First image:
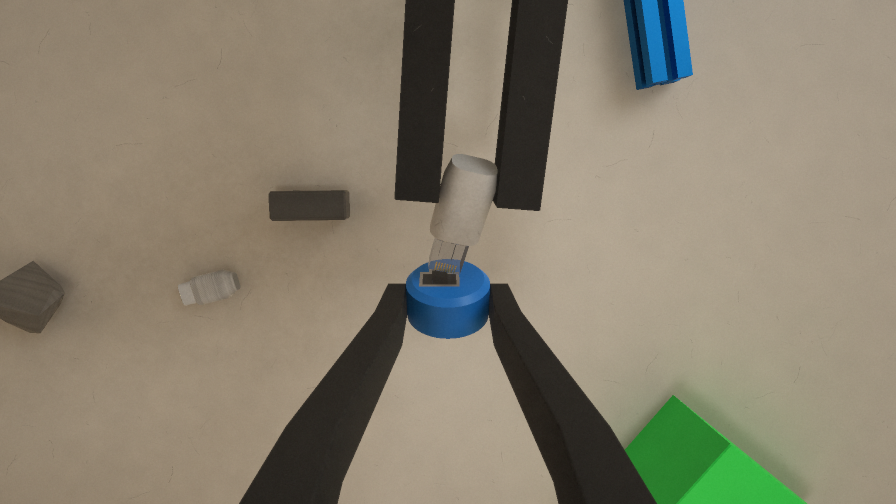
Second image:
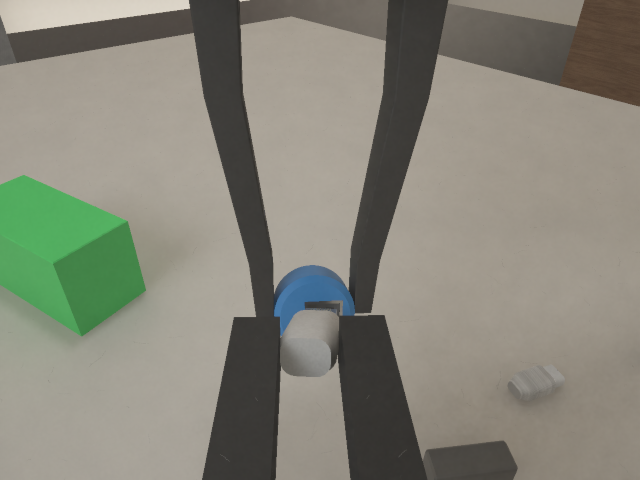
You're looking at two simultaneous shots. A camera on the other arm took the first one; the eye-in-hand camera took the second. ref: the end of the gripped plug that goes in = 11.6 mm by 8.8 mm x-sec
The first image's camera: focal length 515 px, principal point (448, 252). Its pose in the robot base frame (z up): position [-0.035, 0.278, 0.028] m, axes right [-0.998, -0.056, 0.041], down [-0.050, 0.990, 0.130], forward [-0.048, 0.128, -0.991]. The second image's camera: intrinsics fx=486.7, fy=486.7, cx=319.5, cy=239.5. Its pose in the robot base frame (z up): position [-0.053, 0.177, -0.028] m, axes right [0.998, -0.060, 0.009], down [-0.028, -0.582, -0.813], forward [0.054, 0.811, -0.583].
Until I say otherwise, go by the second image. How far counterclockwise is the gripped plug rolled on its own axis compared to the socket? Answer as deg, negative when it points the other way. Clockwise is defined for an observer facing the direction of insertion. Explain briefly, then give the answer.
Across its tip, its midline runs from (305, 316) to (336, 317)
Matched to the socket, that would run from (305, 316) to (336, 317)
So it's rolled about 0°
Answer: 0
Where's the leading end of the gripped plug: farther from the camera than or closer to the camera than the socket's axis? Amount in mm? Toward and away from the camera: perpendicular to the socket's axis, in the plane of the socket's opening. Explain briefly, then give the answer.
The second image: tip at (321, 316), socket at (323, 312)
The first image: tip at (444, 266), socket at (439, 279)
Let g be the gap along the axis, d the offset away from the second image's camera, and s the offset to the right in the second image
s ≈ -1.4 mm
In the second image it looks 1.1 mm out along the axis: 0.39 g + 0.92 d + 0.01 s = 1.1
In the first image it looks 4.5 mm out along the axis: 0.84 g + 0.52 d - 0.16 s = 4.5
Solving: g = 5.9 mm, d = -1.3 mm
Answer: 1.3 mm closer
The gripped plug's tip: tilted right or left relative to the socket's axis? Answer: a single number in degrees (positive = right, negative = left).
11
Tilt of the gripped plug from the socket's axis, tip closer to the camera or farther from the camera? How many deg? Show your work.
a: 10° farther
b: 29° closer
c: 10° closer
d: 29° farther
Tip at (321, 316)
30 mm back along its center line: (310, 343)
If it were straight, that would be at (333, 353)
The difference has a component of 15.3 px closer to the camera
At about 2.93 px/mm, that's 15.3 / 2.93 = 5.2 mm
Its tail end leans asin(5.2 / 30) = 10° that way, so its tip points farther from the camera
Answer: a
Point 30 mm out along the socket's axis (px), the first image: (438, 205)
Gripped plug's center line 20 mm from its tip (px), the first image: (457, 221)
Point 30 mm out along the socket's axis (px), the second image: (336, 347)
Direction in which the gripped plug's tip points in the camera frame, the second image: [0.11, -0.12, 0.99]
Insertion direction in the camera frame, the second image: [-0.13, -0.23, 0.97]
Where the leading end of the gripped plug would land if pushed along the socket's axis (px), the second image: (319, 311)
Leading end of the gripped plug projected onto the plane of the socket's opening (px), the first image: (444, 280)
